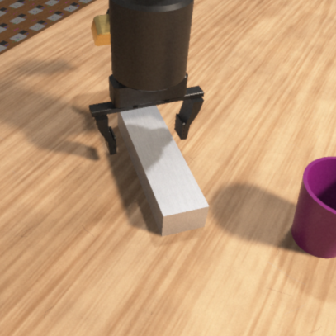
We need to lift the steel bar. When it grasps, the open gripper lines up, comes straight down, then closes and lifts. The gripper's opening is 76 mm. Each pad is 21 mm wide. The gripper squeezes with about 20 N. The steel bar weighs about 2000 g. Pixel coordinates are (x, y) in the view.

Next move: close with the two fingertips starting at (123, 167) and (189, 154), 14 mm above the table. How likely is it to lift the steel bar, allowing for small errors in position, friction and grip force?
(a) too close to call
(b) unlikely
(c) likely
a
